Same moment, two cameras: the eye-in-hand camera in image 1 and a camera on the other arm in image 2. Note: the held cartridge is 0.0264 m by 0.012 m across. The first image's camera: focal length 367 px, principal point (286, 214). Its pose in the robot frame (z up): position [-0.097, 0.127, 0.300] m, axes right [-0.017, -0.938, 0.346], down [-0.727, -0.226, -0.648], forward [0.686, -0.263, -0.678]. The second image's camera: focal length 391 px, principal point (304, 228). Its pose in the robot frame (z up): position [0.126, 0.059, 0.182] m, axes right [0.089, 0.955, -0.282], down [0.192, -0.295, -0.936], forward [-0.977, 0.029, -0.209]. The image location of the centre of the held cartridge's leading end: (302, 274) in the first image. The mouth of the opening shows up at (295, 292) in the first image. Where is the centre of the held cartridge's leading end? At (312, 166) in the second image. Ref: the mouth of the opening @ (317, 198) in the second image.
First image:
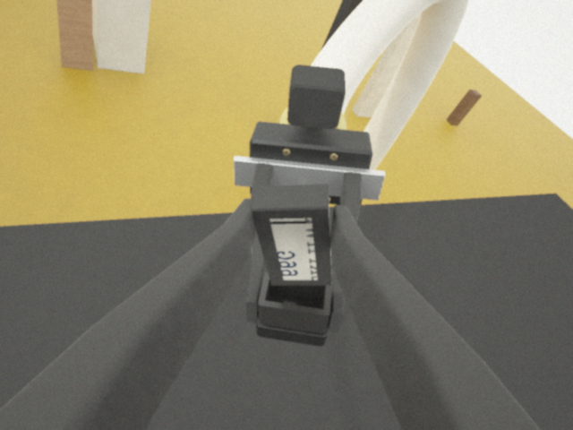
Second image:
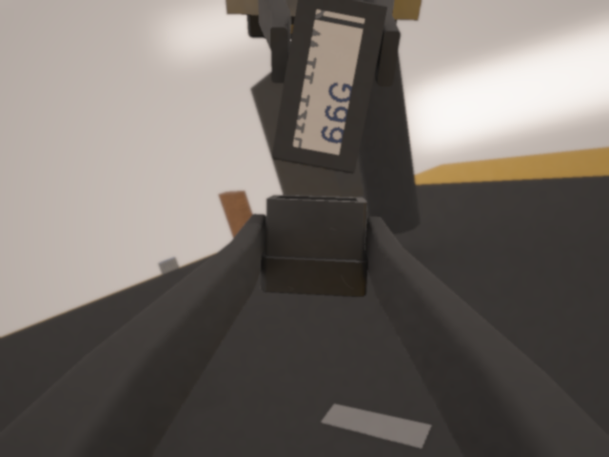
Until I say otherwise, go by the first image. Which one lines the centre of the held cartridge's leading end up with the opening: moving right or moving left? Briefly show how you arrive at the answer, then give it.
Tip at (302, 274), opening at (295, 292)
Gap along the axis ≈ 10.6 mm
Pushed straight in, it lands at (300, 286)
Its miss has a component of 3.9 px right
Scale that way ≈ 2.15 px/mm
Offset = 3.9 / 2.15 = 1.8 mm
So: Left
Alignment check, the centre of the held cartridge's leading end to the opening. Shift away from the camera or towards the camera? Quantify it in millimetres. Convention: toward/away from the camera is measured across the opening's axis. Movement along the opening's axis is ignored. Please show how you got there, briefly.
The first image: tip at (302, 274), opening at (295, 292)
The second image: tip at (312, 166), opening at (317, 198)
Let g be the gap along the axis, d the offset away from the first image's camera, and s the offset to the right in the first image
s ≈ 1.8 mm
In the first image it looks 8.3 mm out along the axis: 0.5 g + 0.86 d - 0.01 s = 8.3
In the second image it looks 10.3 mm out along the axis: 1.0 g - 0.09 d = 10.3
Solving: g = 10.6 mm, d = 3.5 mm
So: 3.5 mm towards
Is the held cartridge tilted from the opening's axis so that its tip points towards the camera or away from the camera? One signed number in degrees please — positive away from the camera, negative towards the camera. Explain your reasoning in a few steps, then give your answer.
Tip at (302, 274)
50 mm back along its center line: (289, 196)
If it were straight, that would be at (311, 195)
The difference has a component of 2.3 px towards the camera
At about 2.04 px/mm, that's 2.3 / 2.04 = 1.1 mm
Its rear end leans asin(1.1 / 50) = 1° that way, so its tip points away from the camera
So: 1
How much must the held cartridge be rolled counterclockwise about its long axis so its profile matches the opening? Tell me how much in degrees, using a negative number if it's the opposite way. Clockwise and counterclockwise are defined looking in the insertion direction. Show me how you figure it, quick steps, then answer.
Across its tip, its midline runs from (274, 274) to (330, 274)
Matched to the opening, that would run from (274, 272) to (330, 276)
So it's rolled about 4° counterclockwise
So: -4
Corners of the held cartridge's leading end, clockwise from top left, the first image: (275, 264), (330, 264), (330, 284), (273, 284)
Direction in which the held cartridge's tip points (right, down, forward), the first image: [0.12, 0.66, 0.74]
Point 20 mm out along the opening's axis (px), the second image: (319, 138)
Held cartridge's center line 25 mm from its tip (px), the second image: (326, 88)
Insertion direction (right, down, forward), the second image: [-0.03, 0.99, 0.16]
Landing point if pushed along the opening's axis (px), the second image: (311, 198)
